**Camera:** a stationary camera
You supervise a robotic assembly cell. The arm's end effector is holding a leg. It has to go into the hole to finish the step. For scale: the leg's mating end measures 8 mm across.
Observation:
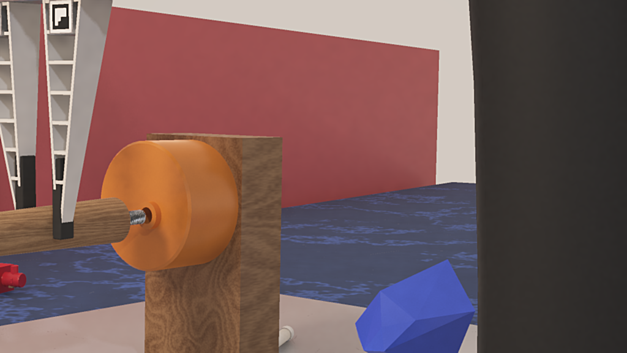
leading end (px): [141, 216]
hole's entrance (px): [146, 215]
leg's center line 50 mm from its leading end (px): [71, 225]
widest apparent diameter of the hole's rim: 17 px
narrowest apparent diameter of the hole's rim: 12 px
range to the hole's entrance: 63.5 cm
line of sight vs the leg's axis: 46°
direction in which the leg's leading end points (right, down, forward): [0.60, -0.06, 0.80]
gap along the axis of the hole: 2 mm
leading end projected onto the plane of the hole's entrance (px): [144, 216]
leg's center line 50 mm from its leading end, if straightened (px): [69, 223]

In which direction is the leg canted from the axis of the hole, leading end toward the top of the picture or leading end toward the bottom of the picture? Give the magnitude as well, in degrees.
up, 1°

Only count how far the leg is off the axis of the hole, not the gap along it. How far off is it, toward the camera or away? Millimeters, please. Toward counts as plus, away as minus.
-2 mm

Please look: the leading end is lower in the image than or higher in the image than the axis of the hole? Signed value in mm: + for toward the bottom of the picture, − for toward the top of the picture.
0

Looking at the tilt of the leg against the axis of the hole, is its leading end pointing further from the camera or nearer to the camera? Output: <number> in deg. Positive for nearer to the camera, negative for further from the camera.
-1
